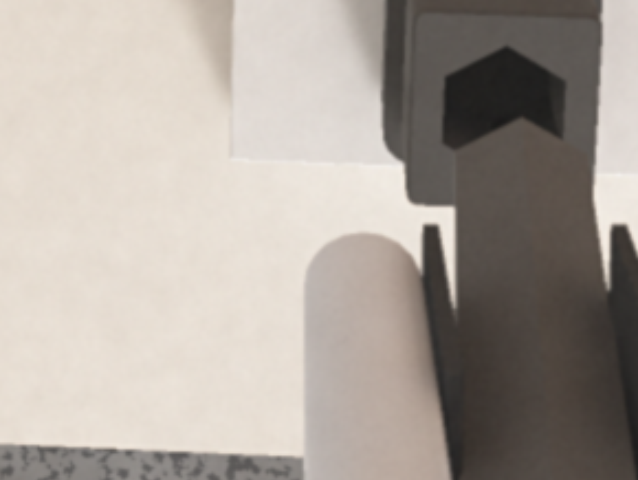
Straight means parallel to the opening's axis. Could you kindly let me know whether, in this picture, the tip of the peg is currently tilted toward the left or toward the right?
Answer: The tip is tilted toward the right.
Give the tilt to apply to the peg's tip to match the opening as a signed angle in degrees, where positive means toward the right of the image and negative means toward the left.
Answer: -3°
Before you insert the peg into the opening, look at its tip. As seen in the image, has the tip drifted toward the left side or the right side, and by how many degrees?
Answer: The right side, 3 degrees
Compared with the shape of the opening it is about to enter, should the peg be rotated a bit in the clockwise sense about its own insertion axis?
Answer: Yes
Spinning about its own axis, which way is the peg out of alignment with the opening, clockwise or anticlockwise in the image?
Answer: It's out anticlockwise.
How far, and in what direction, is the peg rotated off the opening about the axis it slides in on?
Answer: 2 degrees counterclockwise
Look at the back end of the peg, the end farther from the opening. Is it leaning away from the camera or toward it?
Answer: Away
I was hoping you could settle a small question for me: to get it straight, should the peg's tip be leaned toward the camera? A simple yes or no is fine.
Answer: No
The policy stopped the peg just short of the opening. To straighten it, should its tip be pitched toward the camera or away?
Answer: Its tip should be pitched away from the camera.
